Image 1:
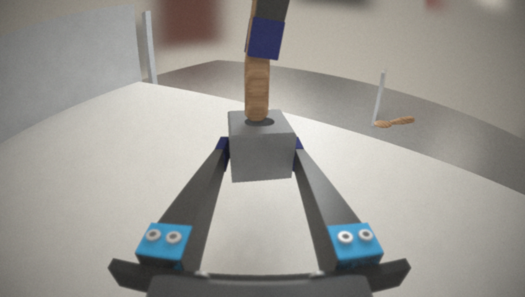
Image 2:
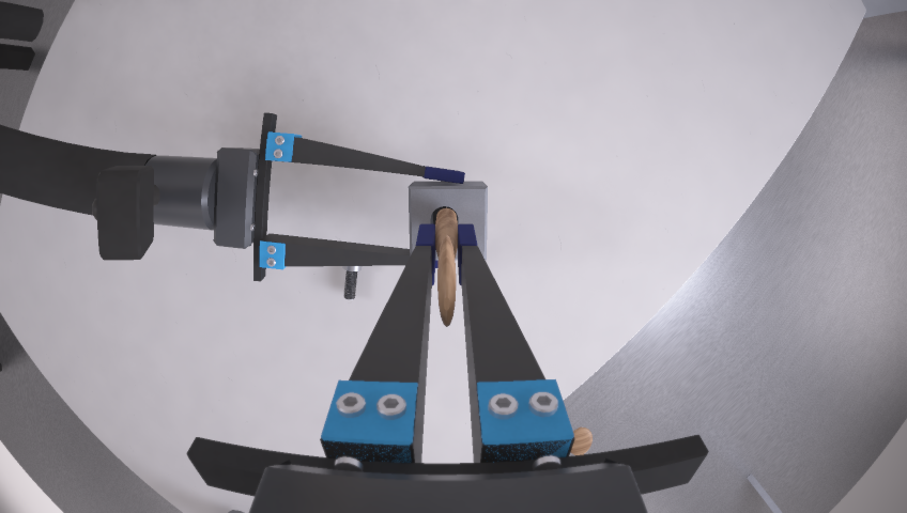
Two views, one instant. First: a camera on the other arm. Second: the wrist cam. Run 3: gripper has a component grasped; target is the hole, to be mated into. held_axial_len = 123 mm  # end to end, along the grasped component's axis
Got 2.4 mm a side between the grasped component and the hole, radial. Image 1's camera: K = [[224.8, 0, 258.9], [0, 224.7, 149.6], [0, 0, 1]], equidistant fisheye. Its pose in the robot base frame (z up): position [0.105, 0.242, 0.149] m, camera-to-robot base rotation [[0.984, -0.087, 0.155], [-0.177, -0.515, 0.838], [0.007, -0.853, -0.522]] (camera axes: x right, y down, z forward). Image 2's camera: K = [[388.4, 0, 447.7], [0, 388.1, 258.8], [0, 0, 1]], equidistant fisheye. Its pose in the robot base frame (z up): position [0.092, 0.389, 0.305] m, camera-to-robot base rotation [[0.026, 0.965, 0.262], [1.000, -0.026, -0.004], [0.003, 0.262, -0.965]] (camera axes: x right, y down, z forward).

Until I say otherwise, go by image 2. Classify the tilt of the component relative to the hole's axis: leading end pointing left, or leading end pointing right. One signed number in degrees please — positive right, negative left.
0
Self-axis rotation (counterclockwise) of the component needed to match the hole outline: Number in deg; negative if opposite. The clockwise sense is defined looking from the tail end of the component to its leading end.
0
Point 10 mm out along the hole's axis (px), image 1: (259,108)
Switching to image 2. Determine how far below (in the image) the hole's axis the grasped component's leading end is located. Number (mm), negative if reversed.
-2.2
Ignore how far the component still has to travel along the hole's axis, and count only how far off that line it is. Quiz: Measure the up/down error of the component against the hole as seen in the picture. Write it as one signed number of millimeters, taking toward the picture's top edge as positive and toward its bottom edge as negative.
+2.2 mm
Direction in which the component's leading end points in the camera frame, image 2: [0.00, -0.27, 0.96]
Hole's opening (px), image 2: (444,224)
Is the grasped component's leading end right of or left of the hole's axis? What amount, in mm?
1.2 mm right
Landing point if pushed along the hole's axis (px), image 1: (256,121)
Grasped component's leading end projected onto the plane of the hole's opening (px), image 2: (446,221)
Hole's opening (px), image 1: (259,121)
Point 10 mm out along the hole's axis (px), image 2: (444,228)
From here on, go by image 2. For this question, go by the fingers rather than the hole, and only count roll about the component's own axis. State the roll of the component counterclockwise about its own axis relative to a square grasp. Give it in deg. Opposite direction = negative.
0
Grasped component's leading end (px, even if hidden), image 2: (446,221)
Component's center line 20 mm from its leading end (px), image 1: (256,92)
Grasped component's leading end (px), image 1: (256,119)
